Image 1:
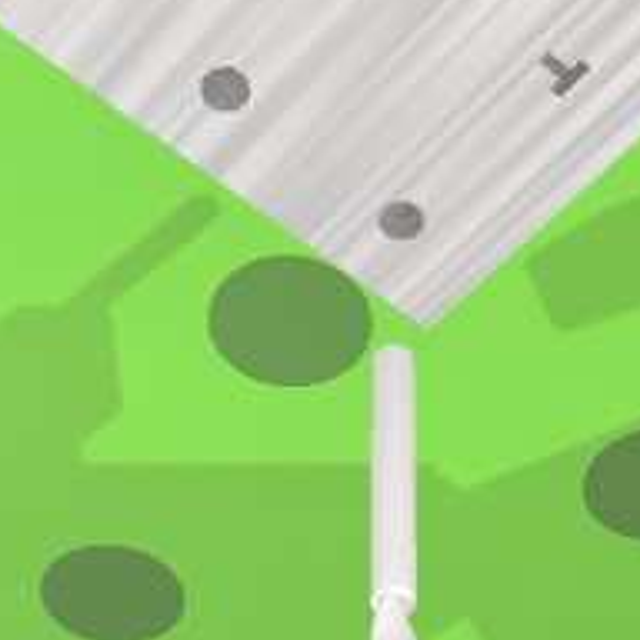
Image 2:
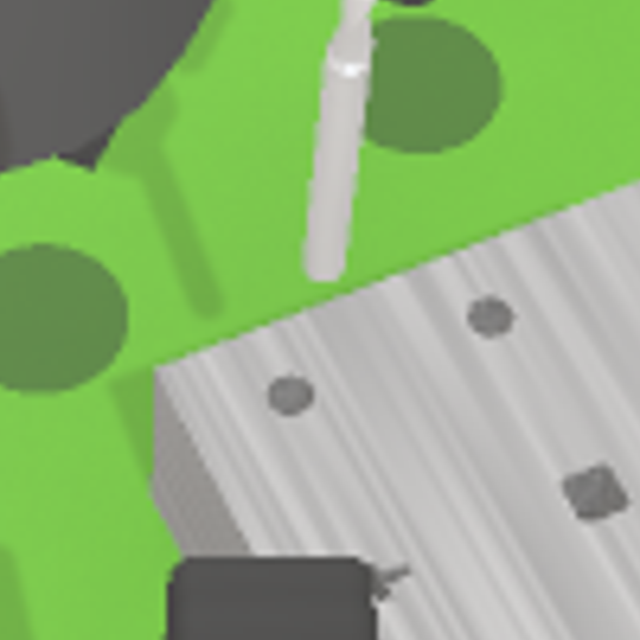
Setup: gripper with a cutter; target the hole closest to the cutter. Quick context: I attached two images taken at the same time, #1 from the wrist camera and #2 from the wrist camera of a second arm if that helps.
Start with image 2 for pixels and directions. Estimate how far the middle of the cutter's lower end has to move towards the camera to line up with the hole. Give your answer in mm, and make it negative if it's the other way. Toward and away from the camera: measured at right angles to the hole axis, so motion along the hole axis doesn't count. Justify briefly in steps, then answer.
Image 2: leading end at (323, 267), hole at (290, 395)
Image 1: leading end at (393, 358), hole at (401, 221)
Let g be the gap along the axis, d the offset away from image 2's camera, and s the offset to the right in image 2
s ≈ 1.5 mm
In image 2 it looks 10.3 mm out along the axis: 0.52 g + 0.85 d = 10.3
In image 1 it looks -0.7 mm across the axis (right is positive): -0.96 d - 0.29 s = -0.7
Solving: g = 19.4 mm, d = 0.3 mm
Answer: 0.3

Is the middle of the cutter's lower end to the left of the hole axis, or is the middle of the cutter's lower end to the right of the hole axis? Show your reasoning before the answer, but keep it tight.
Leading end at (323, 267), hole at (290, 395)
Gap along the axis ≈ 19.3 mm
Pushed straight in, it lands at (308, 394)
Its miss has a component of 17.8 px to the right
Scale that way ≈ 11.64 px/mm
Offset = 17.8 / 11.64 = 1.5 mm
Answer: Right
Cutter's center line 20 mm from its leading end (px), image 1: (393, 535)
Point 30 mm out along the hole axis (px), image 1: (402, 462)
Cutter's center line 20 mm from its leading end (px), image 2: (341, 114)
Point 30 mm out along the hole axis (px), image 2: (312, 190)
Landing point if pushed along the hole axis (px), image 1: (393, 207)
